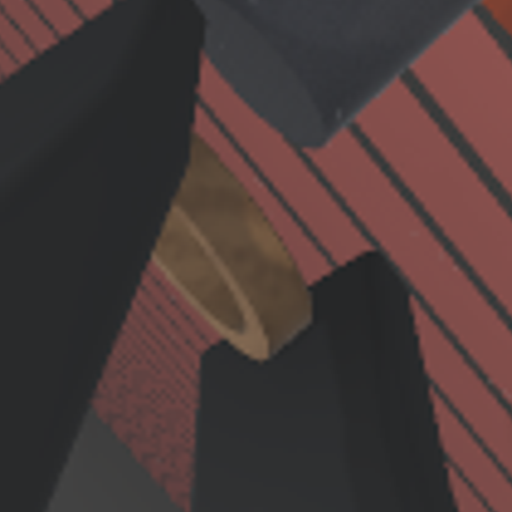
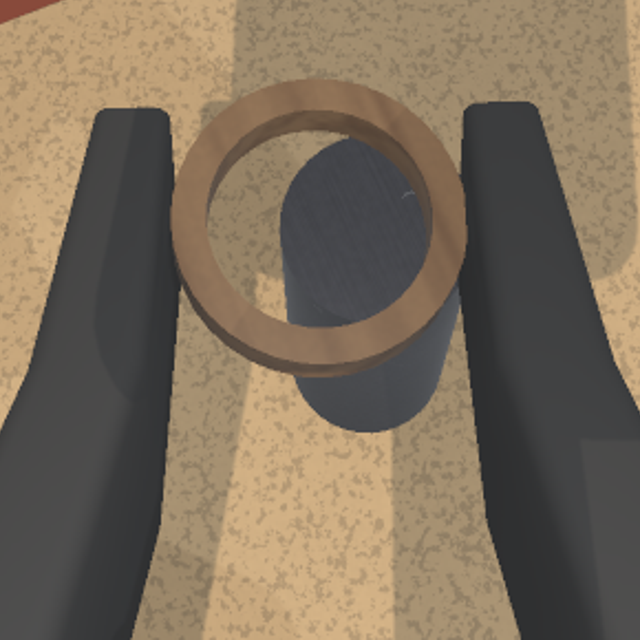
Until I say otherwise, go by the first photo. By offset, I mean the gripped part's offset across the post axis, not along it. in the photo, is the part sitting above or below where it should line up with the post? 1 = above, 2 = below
2

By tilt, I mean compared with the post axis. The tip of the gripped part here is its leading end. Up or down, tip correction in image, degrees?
Up 4°

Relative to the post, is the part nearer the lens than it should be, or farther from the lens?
Nearer

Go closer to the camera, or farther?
Farther.

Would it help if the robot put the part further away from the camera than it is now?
Yes
